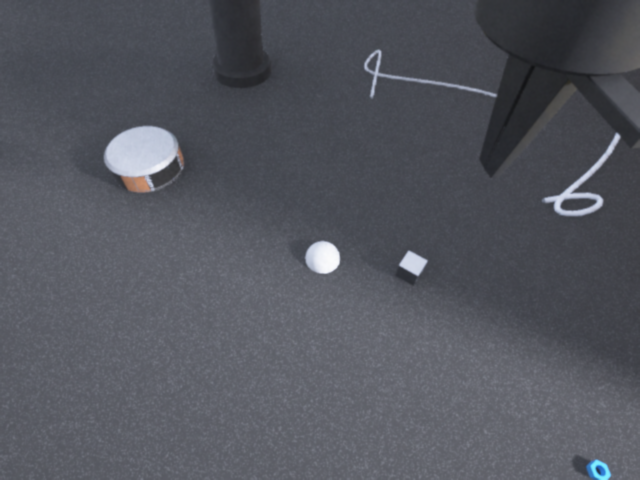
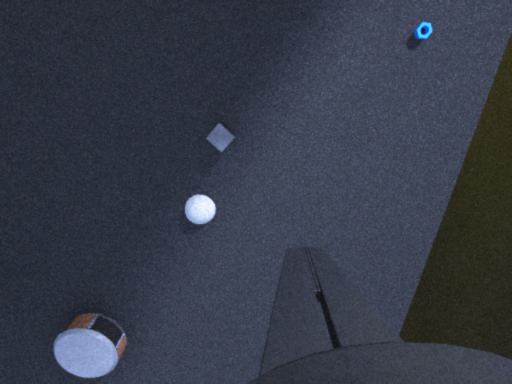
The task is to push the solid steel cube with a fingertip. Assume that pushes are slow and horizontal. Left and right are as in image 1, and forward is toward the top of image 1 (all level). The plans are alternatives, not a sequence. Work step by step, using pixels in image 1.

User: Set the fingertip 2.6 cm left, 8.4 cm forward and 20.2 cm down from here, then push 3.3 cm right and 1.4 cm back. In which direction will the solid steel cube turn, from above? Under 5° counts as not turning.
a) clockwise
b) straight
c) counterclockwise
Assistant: Center of mass: [411, 268]
Path: [375, 247] to [408, 258]
Looking along the push, its line passes 0.8 cm left of the center of mass.
Pushing on the left turns it clockwise.
Answer: a

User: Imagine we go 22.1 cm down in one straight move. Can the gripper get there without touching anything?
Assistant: Path of the gripper's tip: [488, 169] to [405, 329]
Height above the table: 21.6 cm to -0.5 cm
After 21.7 cm, a finger hits the table at [409, 327].
Answer: No.

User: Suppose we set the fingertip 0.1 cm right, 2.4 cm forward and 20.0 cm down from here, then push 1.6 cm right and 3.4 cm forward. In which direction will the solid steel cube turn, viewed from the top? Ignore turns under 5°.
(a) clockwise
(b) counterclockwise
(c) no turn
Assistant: Center of mass: [411, 268]
Path: [408, 297] to [420, 268]
Looking along the push, its line passes 0.8 cm right of the center of mass.
Pushing on the right turns it counterclockwise.
Answer: b

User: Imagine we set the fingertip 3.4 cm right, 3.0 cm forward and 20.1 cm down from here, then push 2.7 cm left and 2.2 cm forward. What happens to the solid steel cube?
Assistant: Center of mass: [411, 268]
Path: [440, 293] to [410, 273]
Looking along the push, its line passes 0.9 cm left of the center of mass.
Pushing on the left turns it clockwise.
Answer: It slides, and turns clockwise by about 35° (seen from above).

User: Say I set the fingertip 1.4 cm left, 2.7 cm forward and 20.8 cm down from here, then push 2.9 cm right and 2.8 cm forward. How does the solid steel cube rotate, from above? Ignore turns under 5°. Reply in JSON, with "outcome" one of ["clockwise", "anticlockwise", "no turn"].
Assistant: Center of mass: [411, 268]
Path: [390, 298] to [415, 274]
Looking along the push, its line passes 0.7 cm right of the center of mass.
Pushing on the right turns it counterclockwise.
Answer: {"outcome": "anticlockwise"}

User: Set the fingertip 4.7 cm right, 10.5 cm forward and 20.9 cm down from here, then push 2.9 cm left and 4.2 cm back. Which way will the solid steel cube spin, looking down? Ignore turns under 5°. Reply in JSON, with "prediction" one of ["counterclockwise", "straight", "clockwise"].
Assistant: Center of mass: [411, 268]
Path: [439, 236] to [418, 268]
Looking along the push, its line passes 0.6 cm left of the center of mass.
Pushing on the left turns it clockwise.
Answer: {"prediction": "clockwise"}
